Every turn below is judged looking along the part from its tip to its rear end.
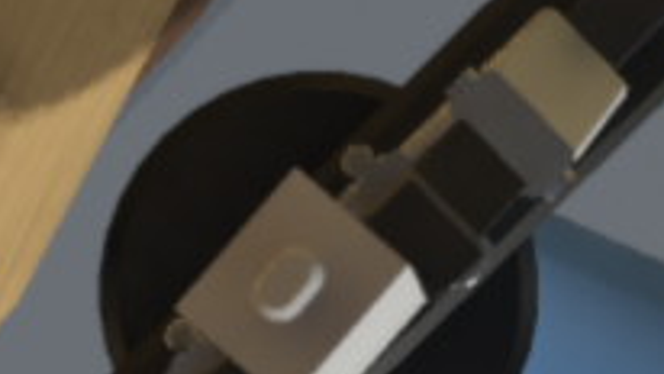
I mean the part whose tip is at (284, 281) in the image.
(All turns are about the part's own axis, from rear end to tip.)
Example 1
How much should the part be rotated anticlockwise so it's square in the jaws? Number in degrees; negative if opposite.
-5

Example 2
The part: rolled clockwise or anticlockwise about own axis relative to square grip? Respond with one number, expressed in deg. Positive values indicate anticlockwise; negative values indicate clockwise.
5
